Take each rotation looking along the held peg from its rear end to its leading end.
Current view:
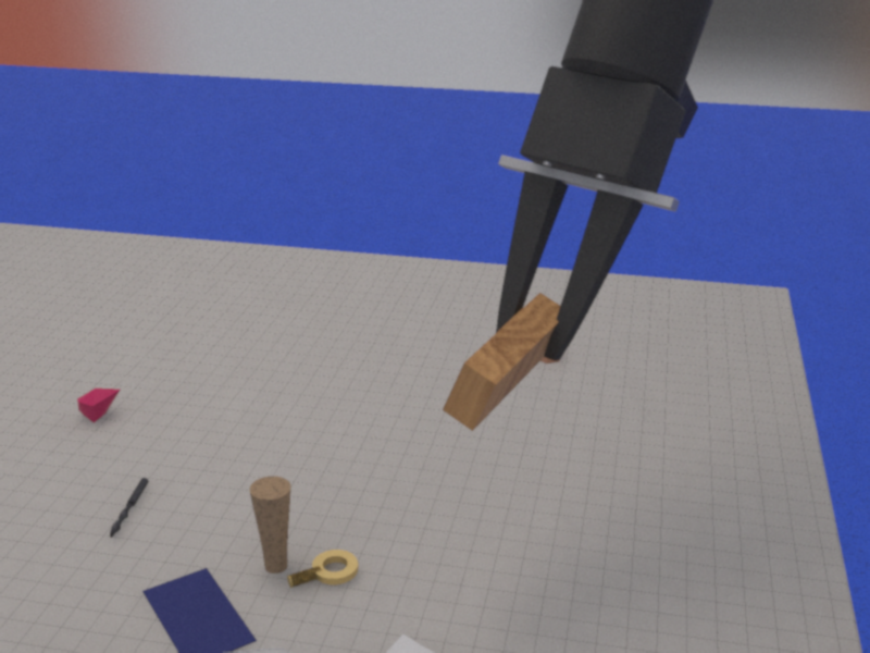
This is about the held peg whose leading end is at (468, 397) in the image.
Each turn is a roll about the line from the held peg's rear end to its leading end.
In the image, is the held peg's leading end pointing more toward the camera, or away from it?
toward
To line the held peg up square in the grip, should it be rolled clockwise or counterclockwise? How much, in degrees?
clockwise, 23°
